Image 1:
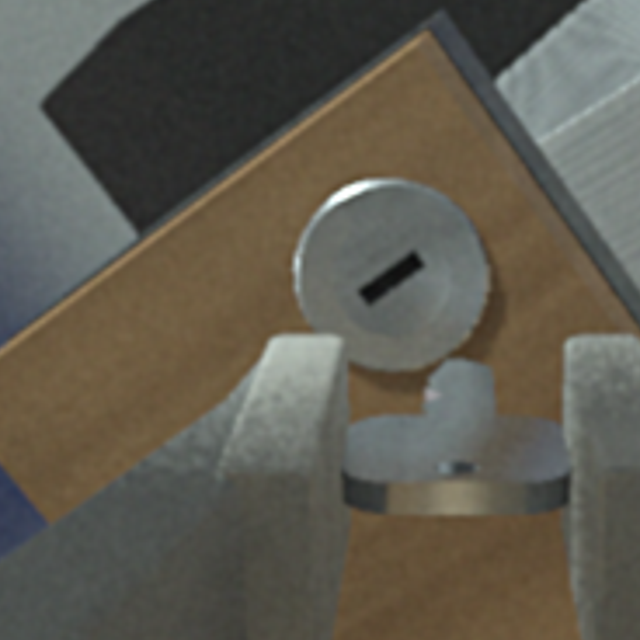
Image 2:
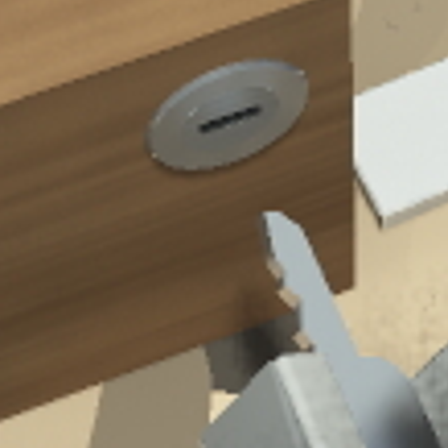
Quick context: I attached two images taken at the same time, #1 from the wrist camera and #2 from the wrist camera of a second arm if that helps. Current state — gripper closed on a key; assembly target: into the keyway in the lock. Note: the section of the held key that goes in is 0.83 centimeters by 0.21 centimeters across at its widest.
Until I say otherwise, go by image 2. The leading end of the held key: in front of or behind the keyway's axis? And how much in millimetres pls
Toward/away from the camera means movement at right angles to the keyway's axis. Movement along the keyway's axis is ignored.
Behind, 11.9 mm
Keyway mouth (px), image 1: (391, 278)
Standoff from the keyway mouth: 9.4 mm
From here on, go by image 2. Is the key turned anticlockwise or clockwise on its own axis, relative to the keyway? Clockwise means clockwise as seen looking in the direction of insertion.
Clockwise
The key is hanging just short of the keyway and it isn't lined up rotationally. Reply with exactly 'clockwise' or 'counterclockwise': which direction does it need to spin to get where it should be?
counterclockwise
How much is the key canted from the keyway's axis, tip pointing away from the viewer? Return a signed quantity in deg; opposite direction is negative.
-1.9
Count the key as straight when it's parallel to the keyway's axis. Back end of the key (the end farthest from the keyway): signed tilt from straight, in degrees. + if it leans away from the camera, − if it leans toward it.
1.9°
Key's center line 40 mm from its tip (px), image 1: (456, 480)
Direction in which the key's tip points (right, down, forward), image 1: [0.00, -0.30, 0.95]
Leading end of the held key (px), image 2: (266, 215)
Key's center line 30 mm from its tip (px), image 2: (351, 406)
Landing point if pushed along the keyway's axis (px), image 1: (458, 350)
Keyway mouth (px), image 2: (230, 119)
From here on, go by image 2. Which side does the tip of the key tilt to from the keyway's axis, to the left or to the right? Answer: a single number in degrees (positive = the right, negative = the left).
-0.9
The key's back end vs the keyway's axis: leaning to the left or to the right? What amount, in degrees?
Right, 0.9°
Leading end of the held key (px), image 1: (455, 369)
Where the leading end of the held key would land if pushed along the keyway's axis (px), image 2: (243, 160)
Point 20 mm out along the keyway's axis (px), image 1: (378, 314)
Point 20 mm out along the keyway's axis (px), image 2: (281, 241)
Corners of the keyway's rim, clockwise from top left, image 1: (356, 290), (414, 248), (427, 266), (368, 307)
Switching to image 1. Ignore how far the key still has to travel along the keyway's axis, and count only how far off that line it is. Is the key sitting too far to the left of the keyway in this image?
No
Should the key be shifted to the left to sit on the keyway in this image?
Yes
